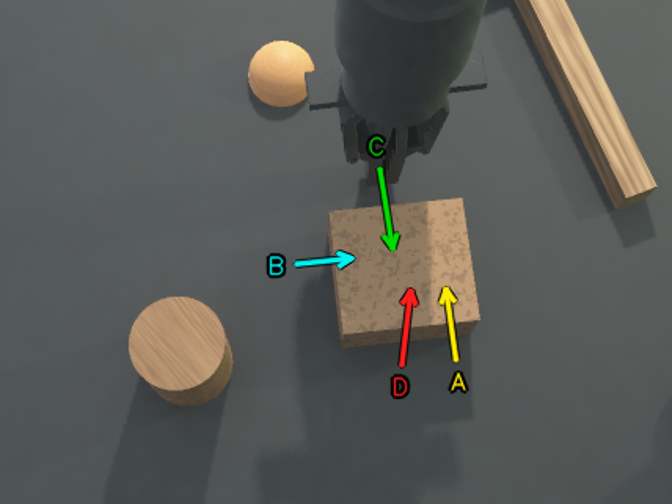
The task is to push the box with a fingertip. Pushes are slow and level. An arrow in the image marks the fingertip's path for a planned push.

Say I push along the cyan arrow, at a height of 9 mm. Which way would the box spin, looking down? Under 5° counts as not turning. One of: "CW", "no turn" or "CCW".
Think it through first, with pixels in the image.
The push goes from [296, 263] to [351, 258].
In the image, it goes mostly right.
The center of mass is at [400, 274]. Projected to the push's height, it's at [399, 278].
The push's line passes above the center of mass.
Pushing right, above the center of mass, turns it clockwise.
Answer: CW
